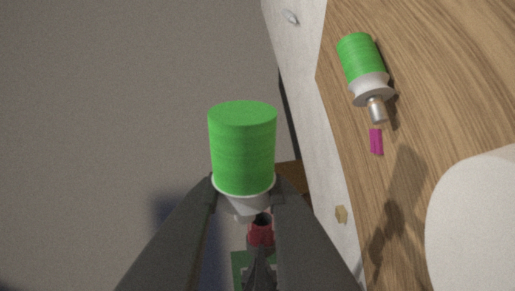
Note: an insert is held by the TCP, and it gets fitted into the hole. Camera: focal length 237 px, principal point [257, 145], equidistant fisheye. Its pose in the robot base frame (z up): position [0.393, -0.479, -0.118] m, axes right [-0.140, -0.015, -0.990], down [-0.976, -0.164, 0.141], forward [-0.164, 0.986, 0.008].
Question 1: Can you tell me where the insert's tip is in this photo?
[244, 217]

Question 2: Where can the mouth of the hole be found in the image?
[261, 218]

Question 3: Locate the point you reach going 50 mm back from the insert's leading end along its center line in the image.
[242, 146]

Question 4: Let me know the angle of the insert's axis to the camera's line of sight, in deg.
43°

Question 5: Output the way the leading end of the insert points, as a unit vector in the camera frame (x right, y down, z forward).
[-0.01, 0.87, 0.49]

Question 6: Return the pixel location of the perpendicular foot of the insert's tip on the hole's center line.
[262, 205]

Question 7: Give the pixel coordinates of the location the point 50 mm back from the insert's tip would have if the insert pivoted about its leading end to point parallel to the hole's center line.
[242, 144]

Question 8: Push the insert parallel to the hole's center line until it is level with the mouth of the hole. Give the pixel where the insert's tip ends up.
[245, 230]

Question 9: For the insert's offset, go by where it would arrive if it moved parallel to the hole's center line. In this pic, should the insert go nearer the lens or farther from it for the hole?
Farther

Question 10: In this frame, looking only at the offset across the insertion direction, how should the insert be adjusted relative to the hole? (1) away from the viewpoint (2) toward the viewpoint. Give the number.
1

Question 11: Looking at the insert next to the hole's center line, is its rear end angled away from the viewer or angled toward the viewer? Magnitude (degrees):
Toward, 2°

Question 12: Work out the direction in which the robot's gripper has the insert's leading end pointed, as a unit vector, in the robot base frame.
[-0.93, 0.34, 0.14]

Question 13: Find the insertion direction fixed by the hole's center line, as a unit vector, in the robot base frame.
[-0.94, 0.31, 0.13]

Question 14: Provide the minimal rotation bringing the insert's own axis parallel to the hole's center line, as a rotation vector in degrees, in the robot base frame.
[0, 0, 2]

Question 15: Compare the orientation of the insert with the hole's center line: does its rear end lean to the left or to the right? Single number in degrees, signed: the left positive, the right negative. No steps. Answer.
0

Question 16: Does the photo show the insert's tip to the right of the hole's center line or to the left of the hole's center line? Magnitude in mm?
Left, 11.0 mm
